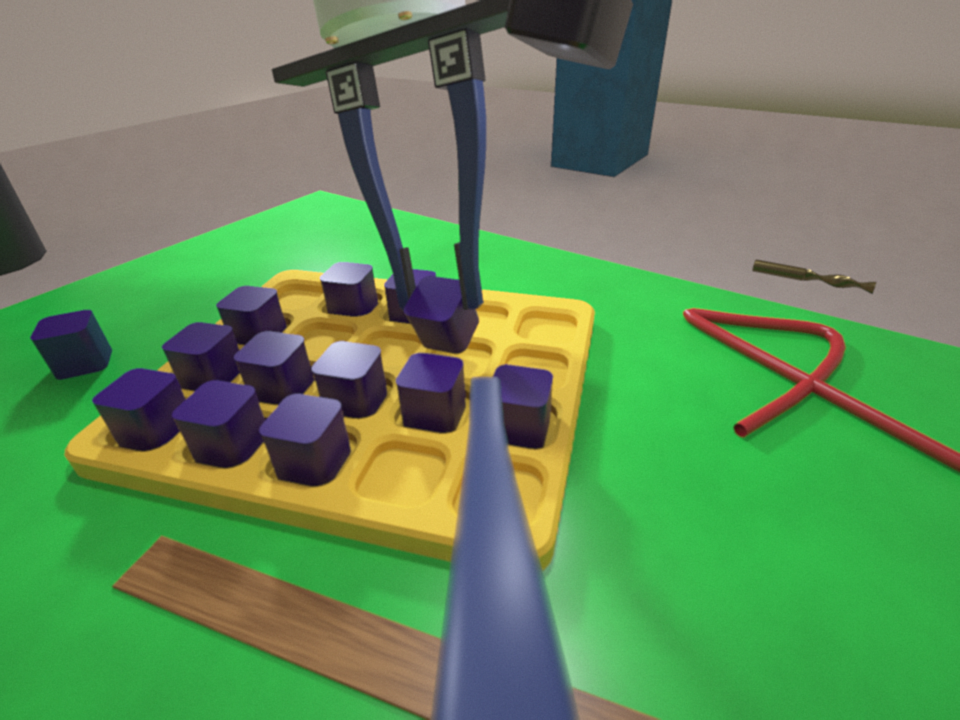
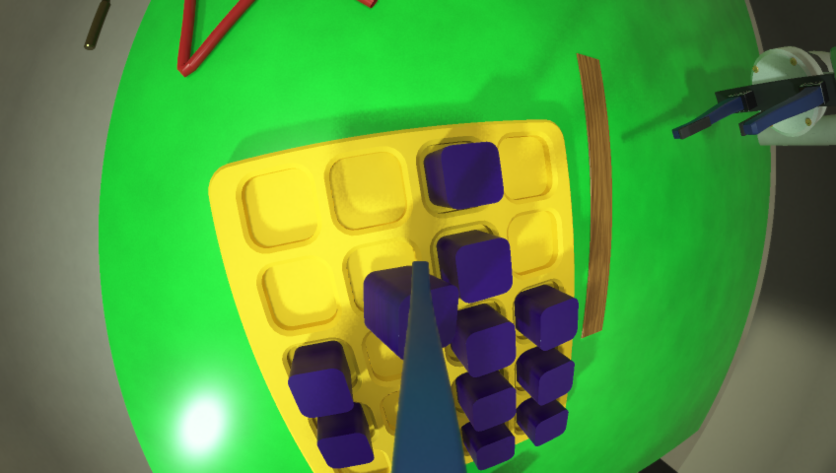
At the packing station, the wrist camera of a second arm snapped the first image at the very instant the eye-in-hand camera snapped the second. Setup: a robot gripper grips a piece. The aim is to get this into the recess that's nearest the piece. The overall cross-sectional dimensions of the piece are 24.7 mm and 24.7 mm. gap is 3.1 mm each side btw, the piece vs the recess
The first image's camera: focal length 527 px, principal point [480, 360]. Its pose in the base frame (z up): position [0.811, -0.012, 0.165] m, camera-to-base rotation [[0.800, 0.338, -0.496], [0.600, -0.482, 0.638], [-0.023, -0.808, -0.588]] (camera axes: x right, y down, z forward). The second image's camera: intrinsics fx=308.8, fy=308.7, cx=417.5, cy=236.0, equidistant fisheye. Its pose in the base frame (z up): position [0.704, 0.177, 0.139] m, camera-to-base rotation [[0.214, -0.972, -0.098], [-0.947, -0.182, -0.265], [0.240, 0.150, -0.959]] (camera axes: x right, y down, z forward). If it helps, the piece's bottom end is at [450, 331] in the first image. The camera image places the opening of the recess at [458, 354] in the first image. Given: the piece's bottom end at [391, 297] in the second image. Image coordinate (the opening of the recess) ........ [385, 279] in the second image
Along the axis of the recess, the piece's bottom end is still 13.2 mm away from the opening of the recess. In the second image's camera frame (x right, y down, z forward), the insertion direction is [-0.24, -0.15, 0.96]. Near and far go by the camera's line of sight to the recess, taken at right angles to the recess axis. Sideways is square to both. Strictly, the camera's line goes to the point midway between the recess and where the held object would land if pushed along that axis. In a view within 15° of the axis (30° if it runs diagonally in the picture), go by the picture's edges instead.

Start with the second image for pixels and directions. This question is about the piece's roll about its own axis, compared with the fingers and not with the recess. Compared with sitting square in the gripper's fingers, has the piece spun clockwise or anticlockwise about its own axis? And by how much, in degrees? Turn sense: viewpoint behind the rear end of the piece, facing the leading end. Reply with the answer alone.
clockwise, 6 deg
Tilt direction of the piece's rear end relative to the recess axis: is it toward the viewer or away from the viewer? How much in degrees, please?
away, 12 deg
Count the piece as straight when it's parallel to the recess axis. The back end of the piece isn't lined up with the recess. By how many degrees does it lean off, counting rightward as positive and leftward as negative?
+18°
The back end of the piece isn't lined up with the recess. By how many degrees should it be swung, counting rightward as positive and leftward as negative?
-18°
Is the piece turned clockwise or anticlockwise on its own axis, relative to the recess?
clockwise
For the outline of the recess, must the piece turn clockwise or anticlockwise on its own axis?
anticlockwise
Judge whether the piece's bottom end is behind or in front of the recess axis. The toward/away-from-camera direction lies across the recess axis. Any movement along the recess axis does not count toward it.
behind
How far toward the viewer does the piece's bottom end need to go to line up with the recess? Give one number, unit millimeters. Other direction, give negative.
+3
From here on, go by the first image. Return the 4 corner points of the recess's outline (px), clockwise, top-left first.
[439, 334], [495, 341], [480, 377], [419, 368]
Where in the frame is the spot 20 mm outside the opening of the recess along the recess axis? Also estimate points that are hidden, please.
[456, 320]
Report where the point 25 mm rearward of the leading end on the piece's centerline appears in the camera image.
[435, 297]
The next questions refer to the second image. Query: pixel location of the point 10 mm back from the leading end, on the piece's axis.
[405, 306]
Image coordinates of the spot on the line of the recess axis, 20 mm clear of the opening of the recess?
[393, 295]
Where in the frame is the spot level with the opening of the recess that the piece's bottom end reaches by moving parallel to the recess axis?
[386, 287]
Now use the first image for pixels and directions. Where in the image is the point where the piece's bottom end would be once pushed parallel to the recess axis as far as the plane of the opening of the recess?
[452, 353]
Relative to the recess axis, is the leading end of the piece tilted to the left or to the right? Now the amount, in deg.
right, 13 deg
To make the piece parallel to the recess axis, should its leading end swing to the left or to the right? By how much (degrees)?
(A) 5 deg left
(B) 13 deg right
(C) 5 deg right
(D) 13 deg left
D
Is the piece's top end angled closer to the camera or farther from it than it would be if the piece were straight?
It's angled closer to the camera.
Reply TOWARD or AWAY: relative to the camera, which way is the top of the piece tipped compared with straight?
TOWARD
